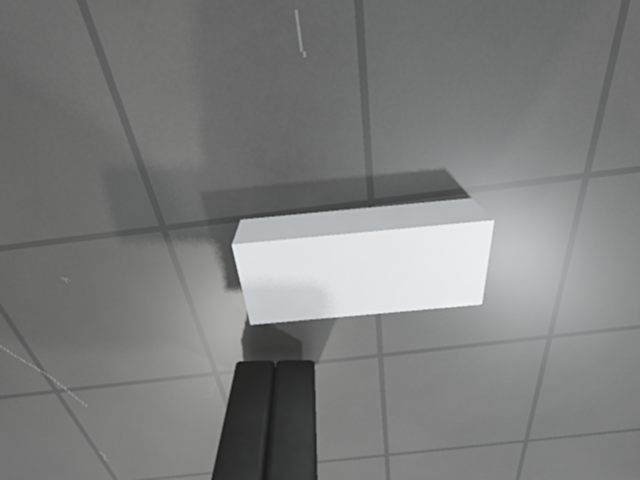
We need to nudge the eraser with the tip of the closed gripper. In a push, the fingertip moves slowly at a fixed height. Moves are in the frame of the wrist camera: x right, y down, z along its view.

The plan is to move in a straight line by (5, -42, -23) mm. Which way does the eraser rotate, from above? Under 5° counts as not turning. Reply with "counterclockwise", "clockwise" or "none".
clockwise

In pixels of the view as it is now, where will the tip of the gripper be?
(286, 236)

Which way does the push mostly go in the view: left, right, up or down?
up

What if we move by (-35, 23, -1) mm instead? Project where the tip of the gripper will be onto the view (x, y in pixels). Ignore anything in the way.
(161, 452)

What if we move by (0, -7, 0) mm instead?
(276, 351)
